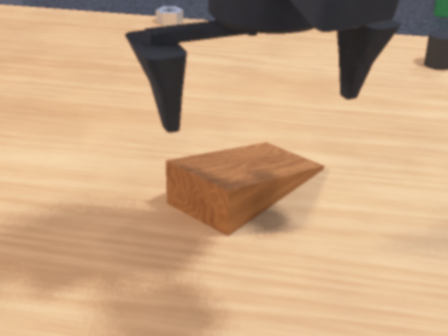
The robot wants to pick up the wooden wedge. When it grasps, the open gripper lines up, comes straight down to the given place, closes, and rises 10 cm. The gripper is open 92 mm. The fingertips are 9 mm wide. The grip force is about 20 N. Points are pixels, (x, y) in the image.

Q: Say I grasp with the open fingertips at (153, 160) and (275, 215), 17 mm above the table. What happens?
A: It's held firmly, and lifts cleanly.
